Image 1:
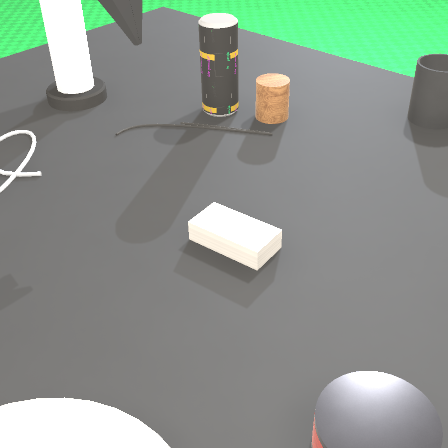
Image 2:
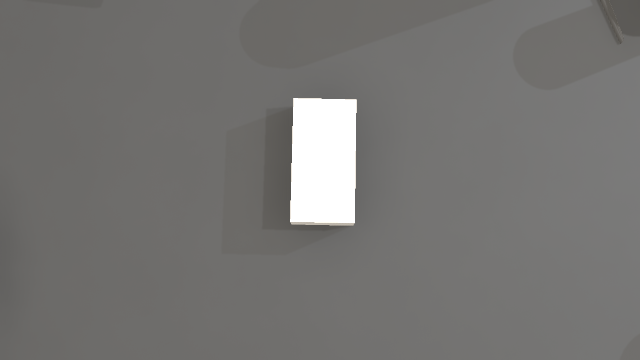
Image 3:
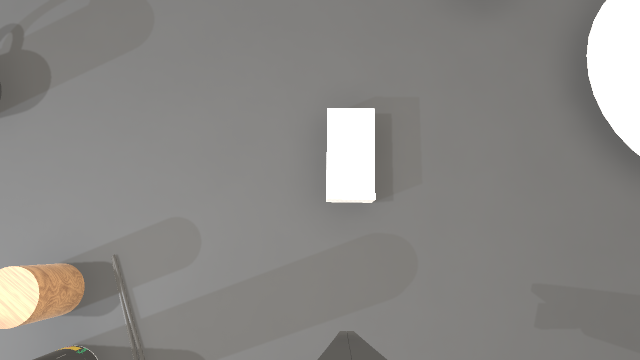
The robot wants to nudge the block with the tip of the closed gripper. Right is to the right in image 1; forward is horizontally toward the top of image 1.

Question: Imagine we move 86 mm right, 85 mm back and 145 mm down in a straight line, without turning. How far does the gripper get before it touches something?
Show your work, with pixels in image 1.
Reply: Path of the gripper's tip: (138, 44) to (229, 213)
Height above the table: 182 mm to 38 mm
Nothing is in the way.
Answer: All the way
